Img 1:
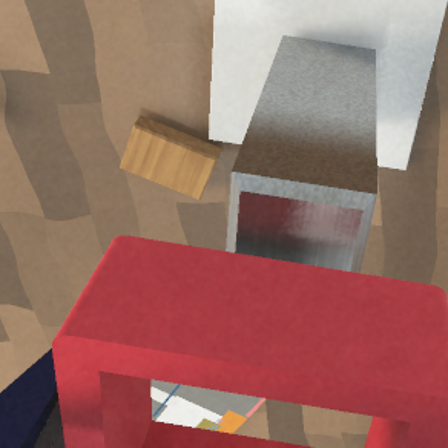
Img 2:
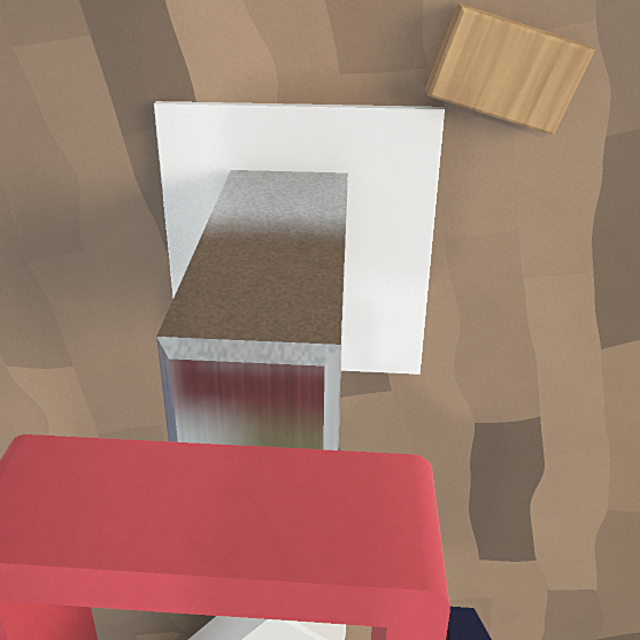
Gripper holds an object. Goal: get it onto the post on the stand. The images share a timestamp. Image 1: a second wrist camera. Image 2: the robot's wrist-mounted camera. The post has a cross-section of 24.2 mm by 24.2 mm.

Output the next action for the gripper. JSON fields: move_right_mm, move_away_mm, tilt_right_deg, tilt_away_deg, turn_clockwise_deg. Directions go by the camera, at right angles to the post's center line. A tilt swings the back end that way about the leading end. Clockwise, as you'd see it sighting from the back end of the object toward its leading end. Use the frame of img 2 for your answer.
{"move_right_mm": -1.1, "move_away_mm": -0.6, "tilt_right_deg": 0, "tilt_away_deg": 0, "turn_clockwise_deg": 0}
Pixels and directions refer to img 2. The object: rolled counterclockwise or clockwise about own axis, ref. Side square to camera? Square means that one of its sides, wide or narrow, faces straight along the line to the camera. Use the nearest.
Counterclockwise
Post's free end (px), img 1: (294, 246)
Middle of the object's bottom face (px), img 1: (265, 369)
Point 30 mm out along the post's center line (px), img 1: (264, 421)
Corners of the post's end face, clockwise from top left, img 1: (240, 190), (363, 210), (344, 297), (232, 279)
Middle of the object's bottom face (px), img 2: (227, 584)
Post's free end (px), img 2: (249, 422)
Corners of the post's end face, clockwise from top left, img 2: (169, 358), (324, 366), (322, 481), (181, 473)
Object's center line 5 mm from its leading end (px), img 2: (218, 630)
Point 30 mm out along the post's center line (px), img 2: (205, 636)
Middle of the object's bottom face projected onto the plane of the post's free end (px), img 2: (256, 427)
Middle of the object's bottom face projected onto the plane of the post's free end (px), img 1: (289, 242)
